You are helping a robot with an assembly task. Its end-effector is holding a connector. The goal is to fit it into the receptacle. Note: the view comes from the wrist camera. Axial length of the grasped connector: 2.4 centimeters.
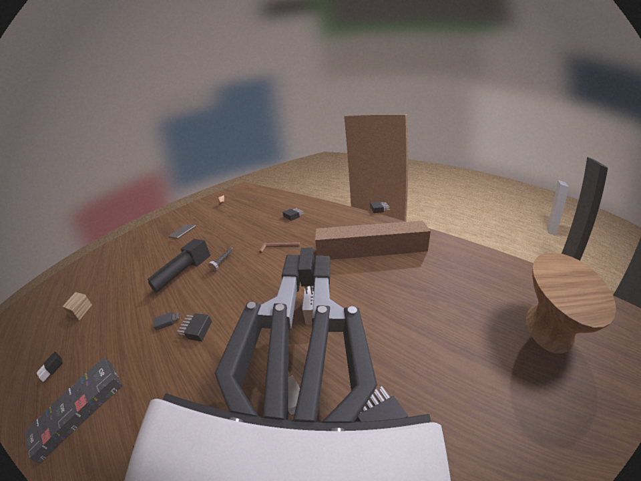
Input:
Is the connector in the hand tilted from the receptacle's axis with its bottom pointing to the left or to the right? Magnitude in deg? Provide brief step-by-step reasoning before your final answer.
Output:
Bottom at (310, 284)
20 mm back along its center line: (306, 262)
If it were straight, that would be at (306, 260)
The difference has a component of 0.1 px to the right
At about 1.55 px/mm, that's 0.1 / 1.55 = 0.1 mm
Its rear end leans asin(0.1 / 20) = 0° that way
Final answer: 0 degrees

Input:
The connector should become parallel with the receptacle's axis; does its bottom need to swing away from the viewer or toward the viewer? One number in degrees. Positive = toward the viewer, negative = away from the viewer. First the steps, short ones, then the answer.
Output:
If it were straight, the connector would be seen about 50° from end-on
It's seen about 45° from end-on
Its rear end leans 50 - 45 = 5° toward the viewer, so its bottom points away from the viewer
Final answer: +5

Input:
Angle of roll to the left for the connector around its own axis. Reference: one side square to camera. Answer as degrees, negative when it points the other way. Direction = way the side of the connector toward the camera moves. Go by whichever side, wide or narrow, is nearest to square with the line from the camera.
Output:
+10

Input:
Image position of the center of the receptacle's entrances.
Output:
(314, 295)

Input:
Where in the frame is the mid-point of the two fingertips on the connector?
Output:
(308, 263)

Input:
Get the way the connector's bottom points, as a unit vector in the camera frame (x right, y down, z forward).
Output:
[0.09, 0.82, 0.57]

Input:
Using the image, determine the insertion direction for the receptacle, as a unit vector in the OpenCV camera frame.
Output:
[0.11, 0.86, 0.50]

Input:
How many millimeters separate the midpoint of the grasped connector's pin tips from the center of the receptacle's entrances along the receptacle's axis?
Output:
11.9 mm

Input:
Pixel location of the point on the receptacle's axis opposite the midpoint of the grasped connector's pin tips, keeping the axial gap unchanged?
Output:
(312, 282)

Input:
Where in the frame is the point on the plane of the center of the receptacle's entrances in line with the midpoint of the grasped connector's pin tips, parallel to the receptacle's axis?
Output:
(312, 296)
